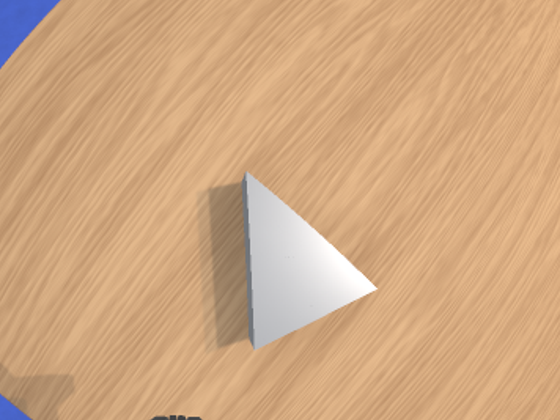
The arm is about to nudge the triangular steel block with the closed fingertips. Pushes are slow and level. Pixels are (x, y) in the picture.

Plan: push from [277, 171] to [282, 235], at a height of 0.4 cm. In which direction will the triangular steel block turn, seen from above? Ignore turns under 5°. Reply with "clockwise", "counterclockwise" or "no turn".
counterclockwise
